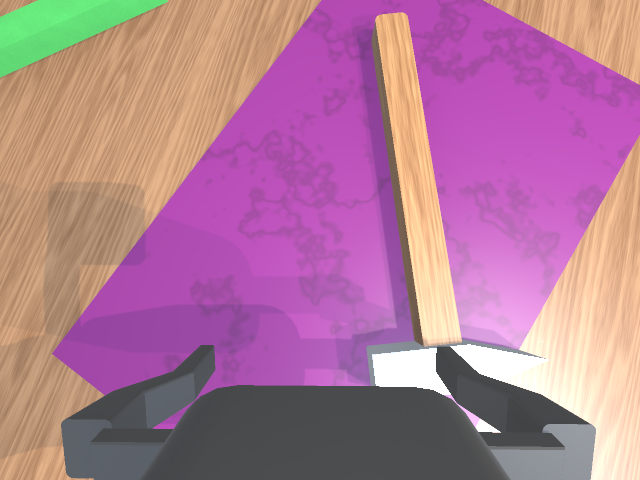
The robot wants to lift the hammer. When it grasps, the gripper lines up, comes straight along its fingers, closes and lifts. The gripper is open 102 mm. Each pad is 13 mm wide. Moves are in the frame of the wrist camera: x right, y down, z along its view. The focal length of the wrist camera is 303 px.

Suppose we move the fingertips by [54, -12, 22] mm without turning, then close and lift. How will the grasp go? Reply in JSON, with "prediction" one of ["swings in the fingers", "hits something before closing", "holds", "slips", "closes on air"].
{"prediction": "holds"}

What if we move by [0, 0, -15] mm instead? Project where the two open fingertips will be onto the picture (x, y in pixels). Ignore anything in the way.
[202, 371] and [449, 373]

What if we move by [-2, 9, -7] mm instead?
[205, 384] and [437, 386]

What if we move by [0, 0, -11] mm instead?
[206, 368] and [445, 370]

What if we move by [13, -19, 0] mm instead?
[243, 316] and [464, 317]

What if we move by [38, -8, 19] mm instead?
[299, 329] and [494, 330]

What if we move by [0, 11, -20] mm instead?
[197, 404] and [455, 407]
